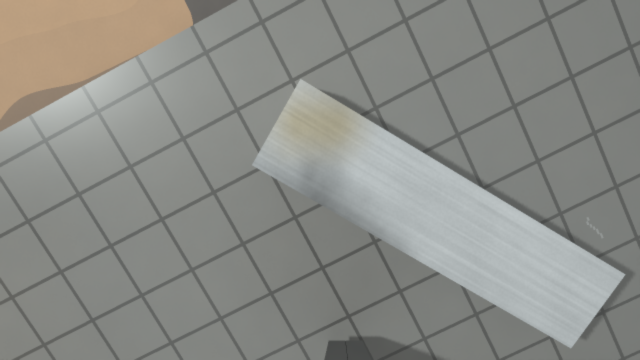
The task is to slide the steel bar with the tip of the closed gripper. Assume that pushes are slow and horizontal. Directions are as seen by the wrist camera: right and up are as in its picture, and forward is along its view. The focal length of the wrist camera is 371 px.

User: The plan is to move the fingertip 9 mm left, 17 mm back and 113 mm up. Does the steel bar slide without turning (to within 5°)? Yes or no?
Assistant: No

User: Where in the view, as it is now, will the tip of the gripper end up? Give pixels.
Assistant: (321, 42)

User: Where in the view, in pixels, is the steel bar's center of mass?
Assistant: (436, 215)
